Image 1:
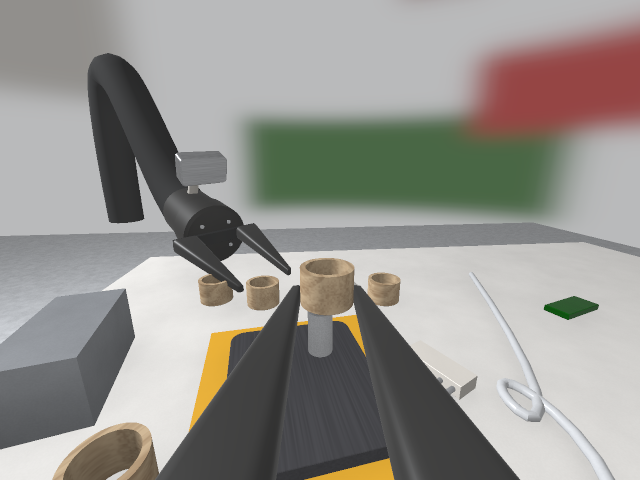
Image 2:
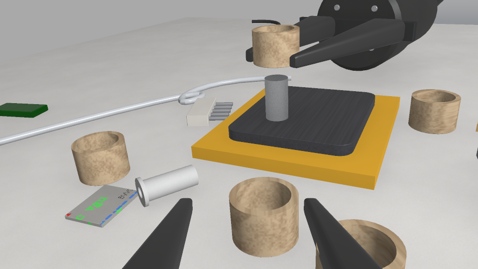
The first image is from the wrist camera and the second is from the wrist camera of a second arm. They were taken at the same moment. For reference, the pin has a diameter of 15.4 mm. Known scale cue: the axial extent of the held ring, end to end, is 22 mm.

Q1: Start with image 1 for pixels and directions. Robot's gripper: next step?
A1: Shift the held ring 3.9 mm left and 6.1 mm farther from the camera. Then slide it straight on.
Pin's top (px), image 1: [320, 309]
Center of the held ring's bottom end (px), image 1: [326, 301]
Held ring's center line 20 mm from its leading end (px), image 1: [327, 269]
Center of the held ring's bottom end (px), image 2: [276, 62]
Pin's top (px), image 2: [276, 77]
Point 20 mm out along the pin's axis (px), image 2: [275, 47]
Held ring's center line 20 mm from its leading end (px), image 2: [275, 31]
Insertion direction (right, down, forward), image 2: [0.06, 0.91, 0.41]
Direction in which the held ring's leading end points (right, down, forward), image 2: [0.06, 0.91, 0.41]
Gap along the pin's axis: 8.7 mm
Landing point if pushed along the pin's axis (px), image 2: [276, 74]
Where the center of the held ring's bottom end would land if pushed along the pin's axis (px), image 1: [326, 315]
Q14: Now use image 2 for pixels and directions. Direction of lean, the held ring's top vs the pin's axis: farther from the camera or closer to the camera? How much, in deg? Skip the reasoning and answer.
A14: 0°
